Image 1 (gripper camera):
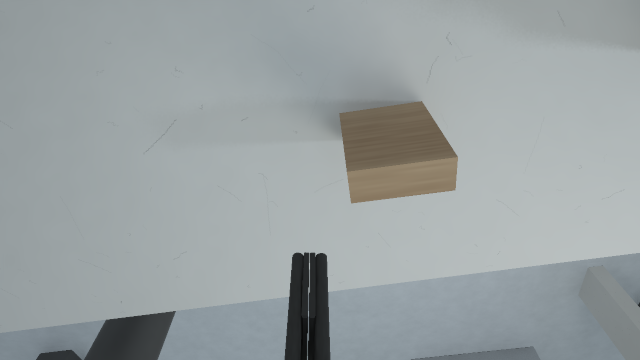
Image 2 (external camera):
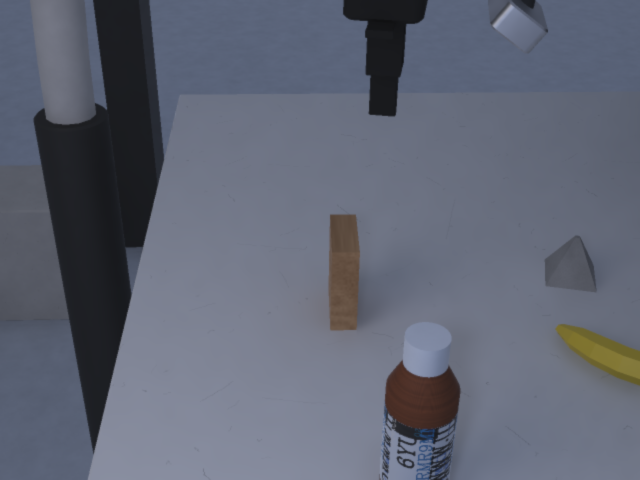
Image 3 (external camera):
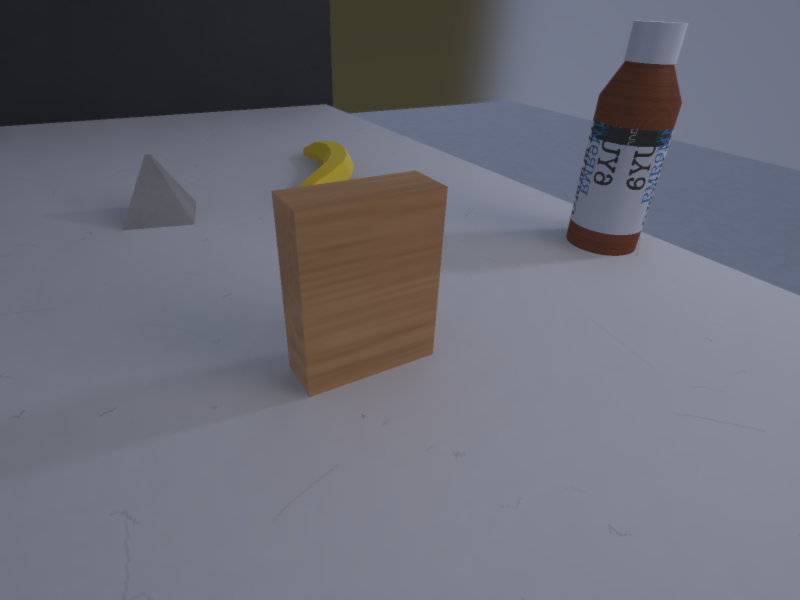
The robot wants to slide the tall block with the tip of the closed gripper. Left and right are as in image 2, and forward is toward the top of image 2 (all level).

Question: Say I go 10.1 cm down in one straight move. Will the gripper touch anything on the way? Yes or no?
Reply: No
